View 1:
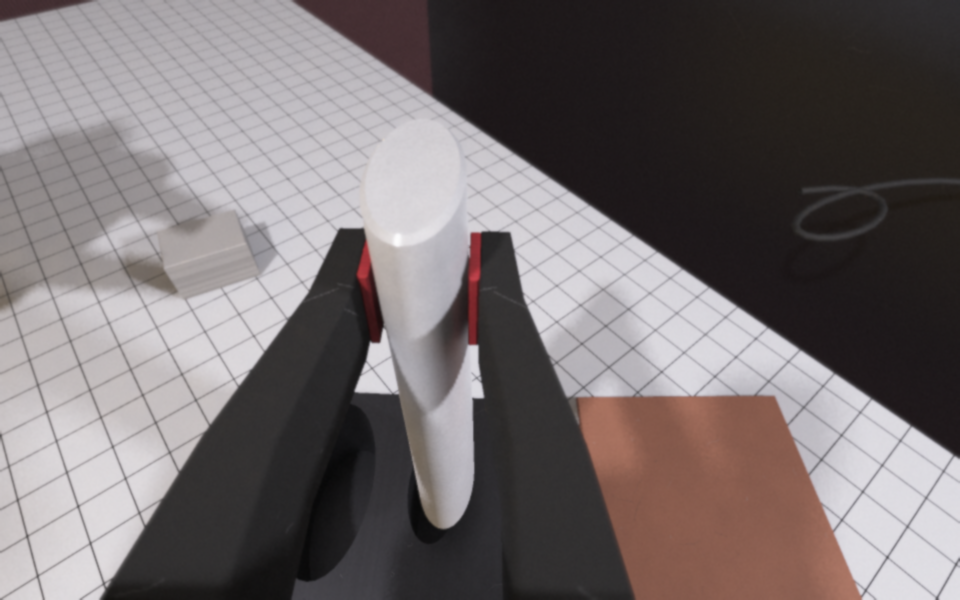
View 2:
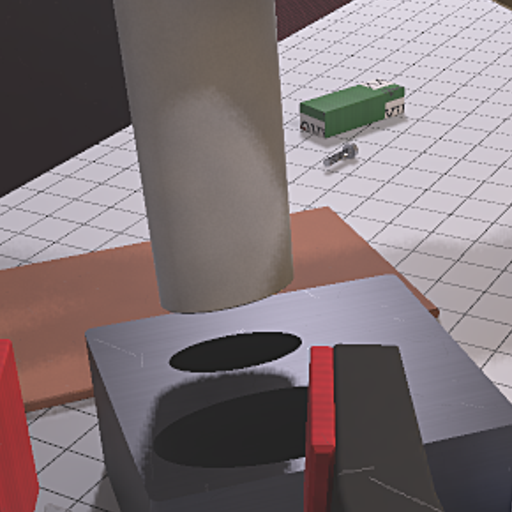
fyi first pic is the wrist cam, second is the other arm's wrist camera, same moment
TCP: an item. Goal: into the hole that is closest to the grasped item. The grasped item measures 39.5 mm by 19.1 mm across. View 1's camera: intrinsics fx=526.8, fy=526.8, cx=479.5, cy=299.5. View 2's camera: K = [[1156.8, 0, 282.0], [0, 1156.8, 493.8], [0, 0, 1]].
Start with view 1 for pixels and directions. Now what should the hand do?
Tilt the item's upper end 3° towards the camera, pivoting on its leading end. Move the item 5.3 mm left and 1.2 mm away from the camera. Then guide it straight in.
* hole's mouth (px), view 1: [434, 488]
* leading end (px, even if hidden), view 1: [446, 472]
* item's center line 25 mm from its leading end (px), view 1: [443, 437]
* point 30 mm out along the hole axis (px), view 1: [429, 454]
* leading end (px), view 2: [228, 293]
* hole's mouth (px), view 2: [236, 351]
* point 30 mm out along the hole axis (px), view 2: [230, 256]
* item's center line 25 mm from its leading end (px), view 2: [219, 212]
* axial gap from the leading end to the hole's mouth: 16.0 mm
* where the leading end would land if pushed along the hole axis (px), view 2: [231, 342]
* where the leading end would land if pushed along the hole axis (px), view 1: [448, 489]
